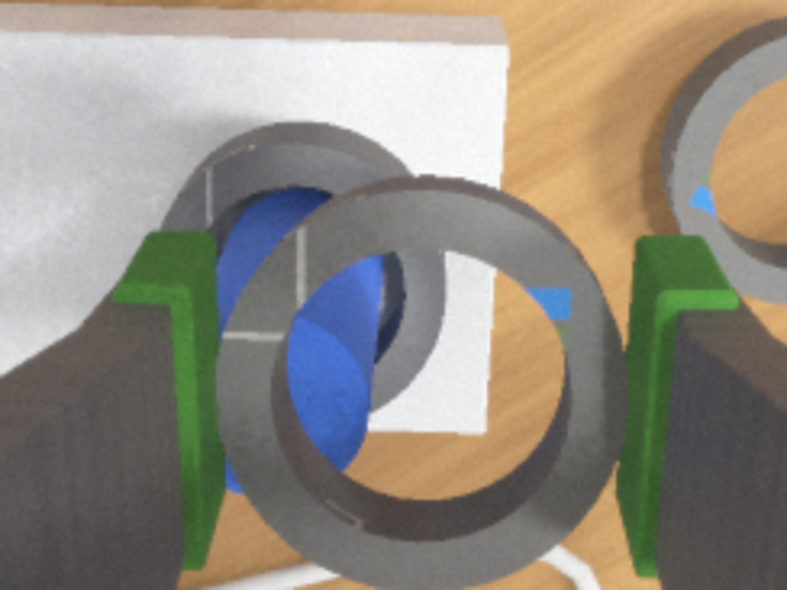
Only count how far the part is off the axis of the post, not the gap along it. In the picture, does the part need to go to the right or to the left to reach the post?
It needs to go to the left.
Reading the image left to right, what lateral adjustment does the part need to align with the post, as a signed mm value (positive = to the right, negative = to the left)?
-15.4 mm
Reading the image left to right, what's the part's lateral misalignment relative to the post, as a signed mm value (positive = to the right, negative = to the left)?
+15.4 mm
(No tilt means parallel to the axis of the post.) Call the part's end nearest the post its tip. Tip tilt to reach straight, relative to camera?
8° toward the camera.
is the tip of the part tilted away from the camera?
yes
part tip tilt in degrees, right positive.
3
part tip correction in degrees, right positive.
-3
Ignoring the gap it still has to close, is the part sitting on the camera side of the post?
Yes
